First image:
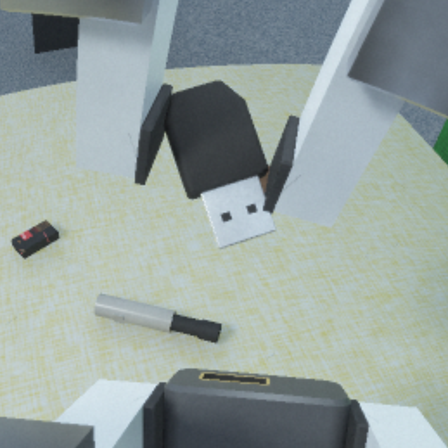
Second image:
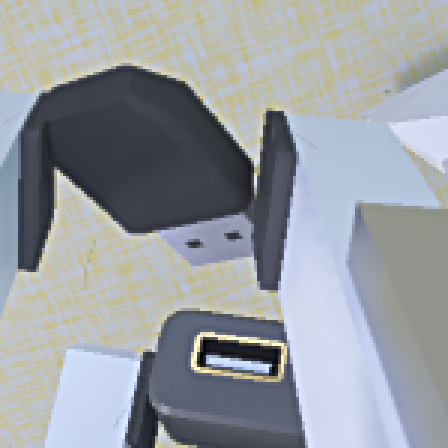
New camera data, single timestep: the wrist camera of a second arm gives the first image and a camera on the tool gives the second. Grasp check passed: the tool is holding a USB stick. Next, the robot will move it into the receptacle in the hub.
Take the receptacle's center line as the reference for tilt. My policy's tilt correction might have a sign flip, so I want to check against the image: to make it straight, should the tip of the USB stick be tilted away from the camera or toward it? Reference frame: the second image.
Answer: The tip should be tilted away from the camera.

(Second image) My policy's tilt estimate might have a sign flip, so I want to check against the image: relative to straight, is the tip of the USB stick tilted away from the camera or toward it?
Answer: The tip is tilted toward the camera.

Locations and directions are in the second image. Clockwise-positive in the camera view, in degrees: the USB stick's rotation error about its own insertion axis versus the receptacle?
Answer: -8°

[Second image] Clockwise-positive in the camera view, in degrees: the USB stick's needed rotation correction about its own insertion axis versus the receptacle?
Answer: 8°

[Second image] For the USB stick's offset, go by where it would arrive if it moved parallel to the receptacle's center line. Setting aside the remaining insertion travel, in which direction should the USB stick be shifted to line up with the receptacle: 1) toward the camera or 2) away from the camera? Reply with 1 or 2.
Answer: 1

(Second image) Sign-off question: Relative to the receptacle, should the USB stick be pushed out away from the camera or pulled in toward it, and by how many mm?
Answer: In toward the camera, 6 mm

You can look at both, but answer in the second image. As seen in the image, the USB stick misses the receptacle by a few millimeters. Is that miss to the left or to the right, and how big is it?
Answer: To the right, 1 mm

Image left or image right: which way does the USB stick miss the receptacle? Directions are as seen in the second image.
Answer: Image right

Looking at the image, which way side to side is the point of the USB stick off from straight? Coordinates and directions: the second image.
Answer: Right

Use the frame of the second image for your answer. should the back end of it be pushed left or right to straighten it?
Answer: right
